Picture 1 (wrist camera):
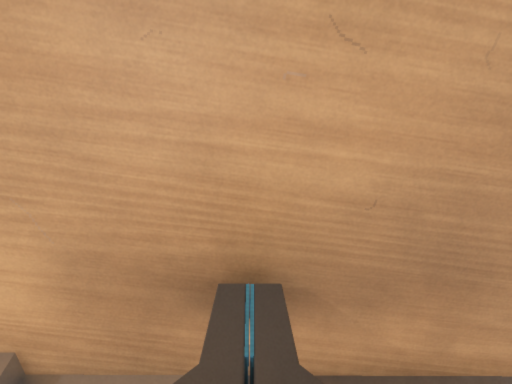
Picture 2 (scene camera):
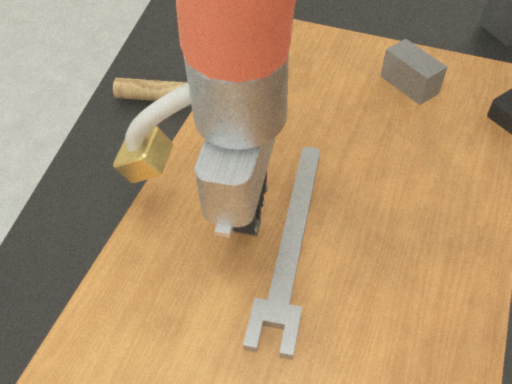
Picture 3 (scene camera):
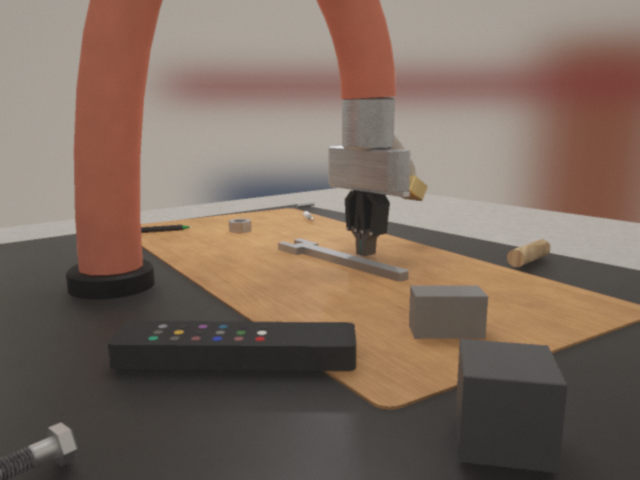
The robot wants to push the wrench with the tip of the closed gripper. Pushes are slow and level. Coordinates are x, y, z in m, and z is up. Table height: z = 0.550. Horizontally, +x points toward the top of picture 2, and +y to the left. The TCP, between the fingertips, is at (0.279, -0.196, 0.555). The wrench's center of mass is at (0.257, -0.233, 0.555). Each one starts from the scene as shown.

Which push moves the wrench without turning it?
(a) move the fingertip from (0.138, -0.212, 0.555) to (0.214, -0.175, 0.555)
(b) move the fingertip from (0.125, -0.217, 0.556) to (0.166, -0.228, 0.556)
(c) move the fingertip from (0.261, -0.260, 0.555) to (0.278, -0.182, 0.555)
(b)

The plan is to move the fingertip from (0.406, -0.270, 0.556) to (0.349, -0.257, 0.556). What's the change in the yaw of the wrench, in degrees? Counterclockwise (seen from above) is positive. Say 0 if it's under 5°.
0

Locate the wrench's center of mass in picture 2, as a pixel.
(290, 247)

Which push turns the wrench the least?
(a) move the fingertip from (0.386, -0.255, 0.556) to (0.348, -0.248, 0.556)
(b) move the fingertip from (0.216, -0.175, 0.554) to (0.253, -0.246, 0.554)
(a)

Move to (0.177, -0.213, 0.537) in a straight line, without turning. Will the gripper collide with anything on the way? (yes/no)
yes

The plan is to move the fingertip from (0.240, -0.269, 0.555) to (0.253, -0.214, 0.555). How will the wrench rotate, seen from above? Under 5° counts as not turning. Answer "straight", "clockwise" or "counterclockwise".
clockwise

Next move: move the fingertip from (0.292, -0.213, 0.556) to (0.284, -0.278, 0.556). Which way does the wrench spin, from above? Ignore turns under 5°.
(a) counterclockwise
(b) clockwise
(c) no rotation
b

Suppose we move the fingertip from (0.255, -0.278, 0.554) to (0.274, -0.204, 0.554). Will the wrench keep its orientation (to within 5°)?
No

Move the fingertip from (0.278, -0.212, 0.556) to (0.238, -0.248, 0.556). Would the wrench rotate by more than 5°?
No.

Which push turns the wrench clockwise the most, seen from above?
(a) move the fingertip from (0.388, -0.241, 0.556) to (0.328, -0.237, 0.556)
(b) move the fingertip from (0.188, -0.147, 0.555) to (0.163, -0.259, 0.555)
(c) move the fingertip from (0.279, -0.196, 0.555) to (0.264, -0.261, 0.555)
(c)
